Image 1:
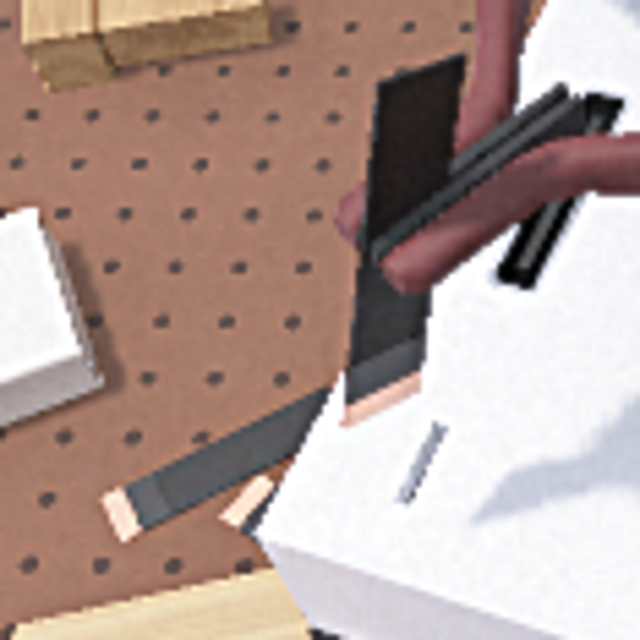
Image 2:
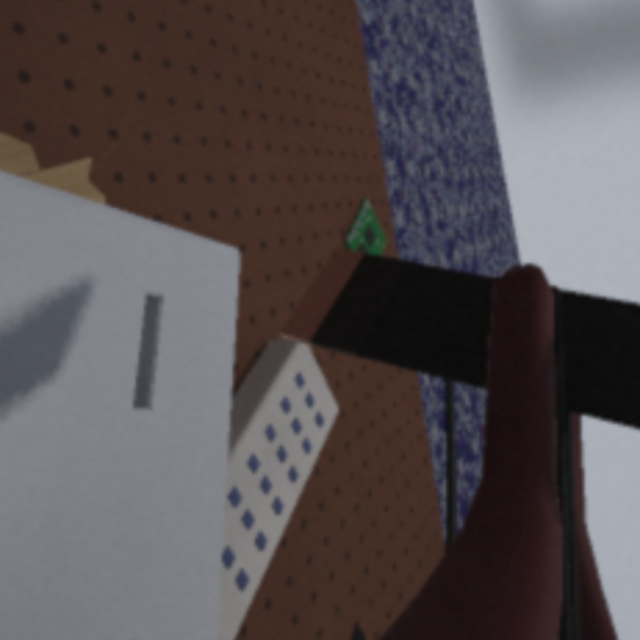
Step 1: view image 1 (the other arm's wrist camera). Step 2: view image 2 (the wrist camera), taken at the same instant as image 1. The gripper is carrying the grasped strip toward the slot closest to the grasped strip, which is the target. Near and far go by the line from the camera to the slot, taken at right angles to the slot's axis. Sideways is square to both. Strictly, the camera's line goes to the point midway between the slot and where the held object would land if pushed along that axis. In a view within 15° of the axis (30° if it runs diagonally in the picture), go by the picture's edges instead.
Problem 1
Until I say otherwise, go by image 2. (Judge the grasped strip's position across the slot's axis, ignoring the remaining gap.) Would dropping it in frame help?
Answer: Yes

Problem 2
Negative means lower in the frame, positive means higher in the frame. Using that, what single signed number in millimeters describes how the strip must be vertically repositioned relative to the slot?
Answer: -3.3 mm

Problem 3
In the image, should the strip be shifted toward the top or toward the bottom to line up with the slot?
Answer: Toward the bottom

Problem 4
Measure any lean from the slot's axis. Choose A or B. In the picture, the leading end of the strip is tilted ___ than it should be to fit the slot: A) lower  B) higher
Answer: B

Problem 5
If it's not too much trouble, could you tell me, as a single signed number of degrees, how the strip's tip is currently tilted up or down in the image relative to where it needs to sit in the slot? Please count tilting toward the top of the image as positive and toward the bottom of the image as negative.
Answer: +17.5°

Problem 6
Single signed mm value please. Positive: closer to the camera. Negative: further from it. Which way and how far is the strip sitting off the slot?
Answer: -0.6

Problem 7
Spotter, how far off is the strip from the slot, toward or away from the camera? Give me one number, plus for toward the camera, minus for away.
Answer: -0.6 mm

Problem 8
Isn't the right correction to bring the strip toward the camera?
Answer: Yes

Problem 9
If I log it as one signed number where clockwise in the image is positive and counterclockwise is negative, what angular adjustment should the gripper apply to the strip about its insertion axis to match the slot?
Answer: -25.0°

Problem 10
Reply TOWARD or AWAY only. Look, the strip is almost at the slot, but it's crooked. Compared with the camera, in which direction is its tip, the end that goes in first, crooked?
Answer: AWAY

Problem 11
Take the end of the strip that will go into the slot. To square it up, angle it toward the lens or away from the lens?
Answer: Toward the lens

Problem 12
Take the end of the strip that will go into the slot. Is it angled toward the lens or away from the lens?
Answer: Away from the lens
